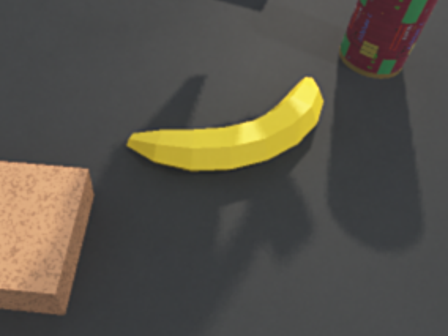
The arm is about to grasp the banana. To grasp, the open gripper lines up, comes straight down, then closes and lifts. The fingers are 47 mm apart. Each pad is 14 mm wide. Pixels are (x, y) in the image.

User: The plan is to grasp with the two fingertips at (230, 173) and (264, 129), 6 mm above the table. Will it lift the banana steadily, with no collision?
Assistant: No.
